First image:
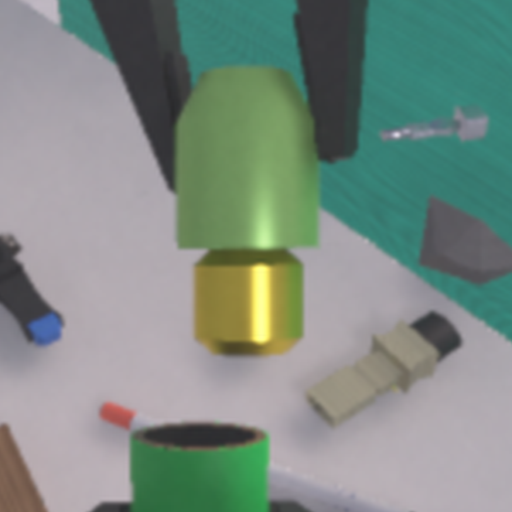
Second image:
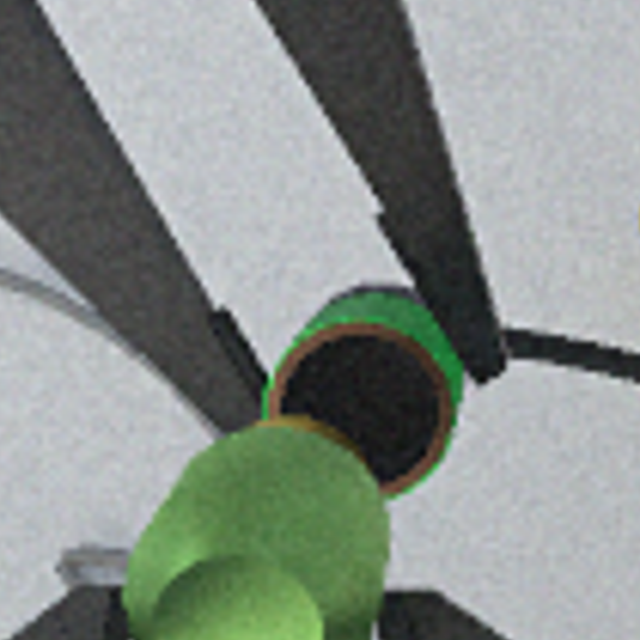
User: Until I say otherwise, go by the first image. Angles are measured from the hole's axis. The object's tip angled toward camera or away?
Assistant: toward
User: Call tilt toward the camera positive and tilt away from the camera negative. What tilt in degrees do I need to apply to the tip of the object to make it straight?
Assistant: -2°
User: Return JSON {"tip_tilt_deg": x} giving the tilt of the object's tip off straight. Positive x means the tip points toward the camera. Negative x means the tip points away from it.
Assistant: {"tip_tilt_deg": 2}
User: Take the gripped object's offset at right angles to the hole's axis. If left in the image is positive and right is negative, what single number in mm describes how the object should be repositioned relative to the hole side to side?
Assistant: +6.5 mm
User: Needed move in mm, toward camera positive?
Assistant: 2.1 mm
